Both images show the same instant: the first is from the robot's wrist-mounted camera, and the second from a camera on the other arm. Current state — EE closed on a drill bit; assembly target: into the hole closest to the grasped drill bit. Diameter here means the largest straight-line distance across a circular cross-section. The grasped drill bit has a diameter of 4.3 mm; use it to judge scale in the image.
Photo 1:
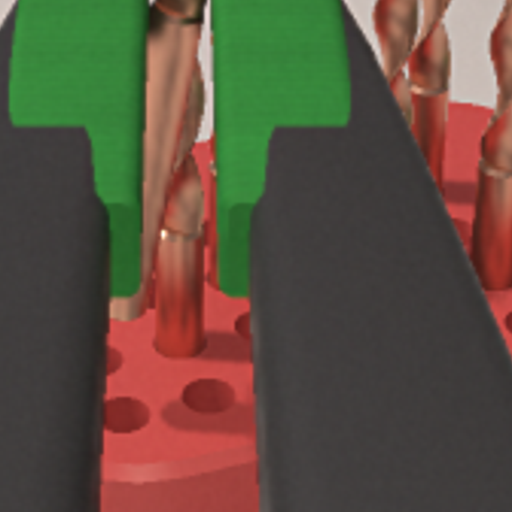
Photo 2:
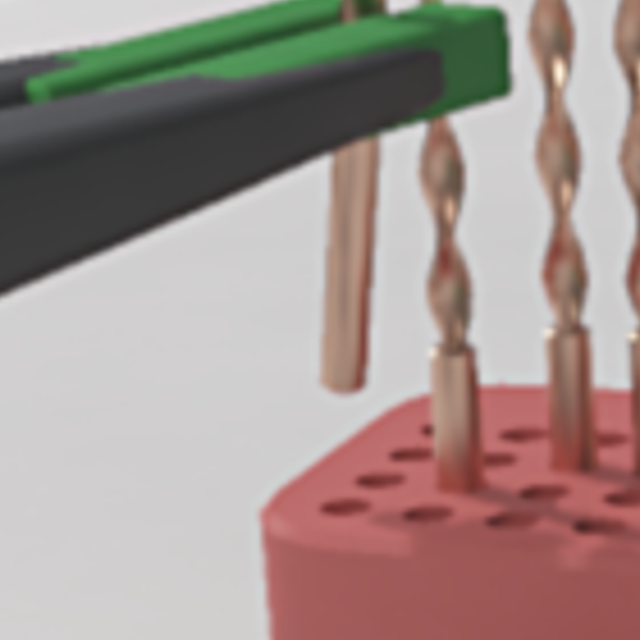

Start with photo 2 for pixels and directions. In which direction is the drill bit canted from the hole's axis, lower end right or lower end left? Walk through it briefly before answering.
Lower end at [343, 387]
30 mm back along its center line: [361, 56]
If it were straight, that would be at [318, 47]
The difference has a component of 41.6 px right
At about 11.9 px/mm, that's 41.6 / 11.9 = 3.5 mm
Its top leans asin(3.5 / 30) = 7° that way, so its lower end points left
So: Left

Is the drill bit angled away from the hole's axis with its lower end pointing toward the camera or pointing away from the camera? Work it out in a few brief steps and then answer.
If it were straight, the drill bit would be seen about 74° from end-on
It's seen about 67° from end-on
Its top leans 74 - 67 = 7° toward the camera, so its lower end points away from the camera
So: Away

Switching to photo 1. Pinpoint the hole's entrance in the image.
[122, 414]

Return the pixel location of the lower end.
[120, 308]

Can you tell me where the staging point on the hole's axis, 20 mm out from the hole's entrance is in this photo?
[119, 220]

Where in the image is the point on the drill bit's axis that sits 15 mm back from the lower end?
[149, 158]

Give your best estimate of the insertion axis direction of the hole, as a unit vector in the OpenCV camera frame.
[0.00, 0.88, 0.47]

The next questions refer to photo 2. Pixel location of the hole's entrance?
[345, 507]

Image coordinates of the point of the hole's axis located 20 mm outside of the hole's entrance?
[330, 285]

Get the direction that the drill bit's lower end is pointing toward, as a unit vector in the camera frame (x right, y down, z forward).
[-0.03, 0.94, 0.33]

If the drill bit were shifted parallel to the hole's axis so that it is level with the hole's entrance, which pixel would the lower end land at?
[351, 504]

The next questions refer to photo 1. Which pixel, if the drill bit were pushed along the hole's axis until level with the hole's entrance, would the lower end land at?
[122, 409]
